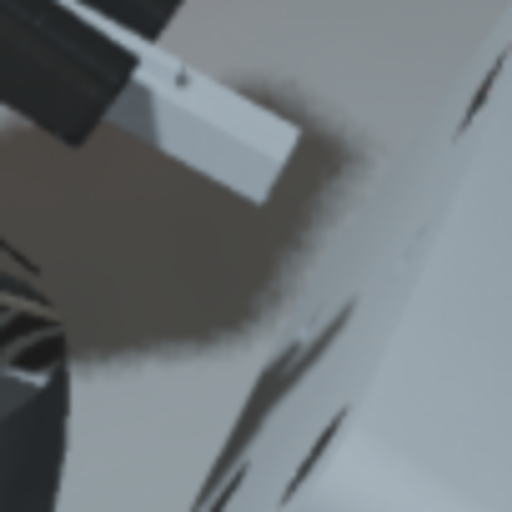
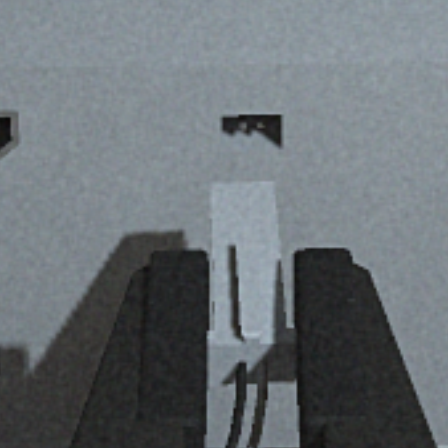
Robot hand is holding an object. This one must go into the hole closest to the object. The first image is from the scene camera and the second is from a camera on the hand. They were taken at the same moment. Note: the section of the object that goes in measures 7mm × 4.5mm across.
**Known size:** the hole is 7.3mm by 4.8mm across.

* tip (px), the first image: [282, 167]
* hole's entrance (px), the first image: [406, 257]
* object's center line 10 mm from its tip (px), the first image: [180, 110]
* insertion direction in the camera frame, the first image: [0.81, 0.56, 0.18]
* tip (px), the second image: [242, 197]
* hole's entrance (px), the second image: [252, 132]
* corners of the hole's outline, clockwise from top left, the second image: [220, 115], [282, 114], [282, 149], [221, 150]
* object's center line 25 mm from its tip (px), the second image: [252, 362]
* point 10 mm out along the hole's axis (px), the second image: [253, 180]
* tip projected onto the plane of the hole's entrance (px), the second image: [241, 133]
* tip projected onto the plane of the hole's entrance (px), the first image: [408, 251]
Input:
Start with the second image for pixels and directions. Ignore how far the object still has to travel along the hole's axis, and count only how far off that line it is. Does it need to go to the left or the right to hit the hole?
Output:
right
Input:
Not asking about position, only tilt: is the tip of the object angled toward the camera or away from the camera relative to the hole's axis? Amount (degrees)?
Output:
toward, 4.2°
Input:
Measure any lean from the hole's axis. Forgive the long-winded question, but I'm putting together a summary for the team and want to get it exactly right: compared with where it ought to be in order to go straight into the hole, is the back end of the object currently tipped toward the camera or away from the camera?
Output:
Away
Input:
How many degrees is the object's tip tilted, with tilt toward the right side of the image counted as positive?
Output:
-1.6°
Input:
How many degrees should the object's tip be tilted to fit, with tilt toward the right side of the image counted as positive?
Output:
1.6°
